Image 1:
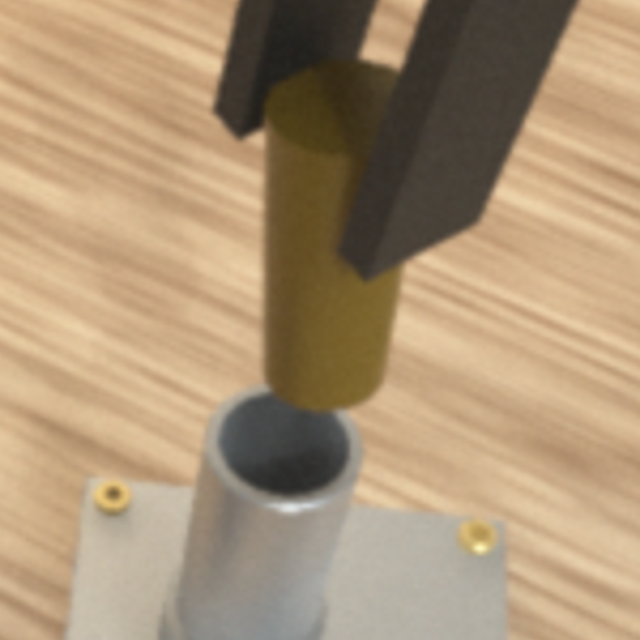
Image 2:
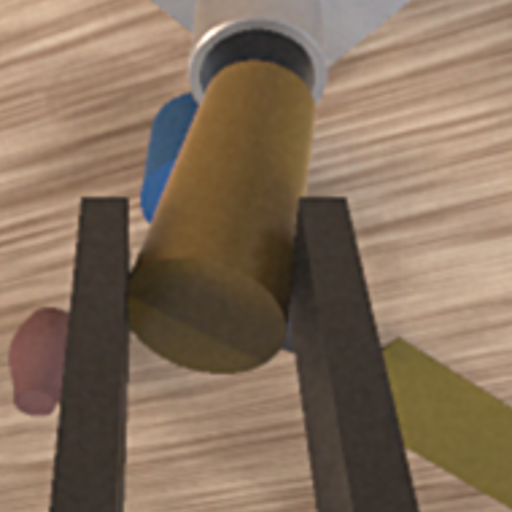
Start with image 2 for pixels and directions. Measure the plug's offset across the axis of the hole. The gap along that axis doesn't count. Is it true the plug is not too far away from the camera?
Yes
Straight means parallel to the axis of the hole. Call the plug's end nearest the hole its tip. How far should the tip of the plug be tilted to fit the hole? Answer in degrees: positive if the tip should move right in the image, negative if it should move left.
-9°
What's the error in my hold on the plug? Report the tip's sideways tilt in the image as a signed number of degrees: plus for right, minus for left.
9°
